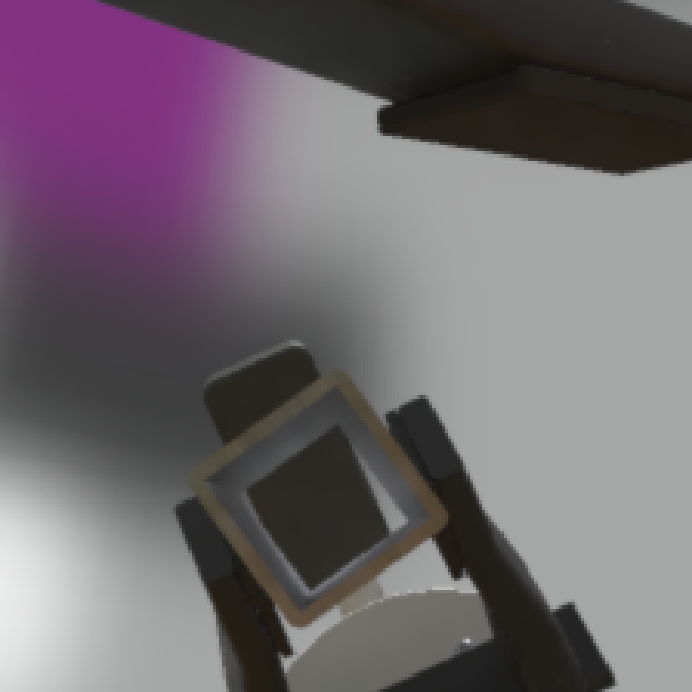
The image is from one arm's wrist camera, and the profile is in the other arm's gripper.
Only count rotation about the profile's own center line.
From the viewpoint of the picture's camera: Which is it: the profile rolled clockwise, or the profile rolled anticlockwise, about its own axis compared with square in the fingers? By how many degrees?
anticlockwise, 11°
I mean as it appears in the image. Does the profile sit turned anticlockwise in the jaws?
yes
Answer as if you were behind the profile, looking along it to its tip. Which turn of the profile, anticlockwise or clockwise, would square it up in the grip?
anticlockwise
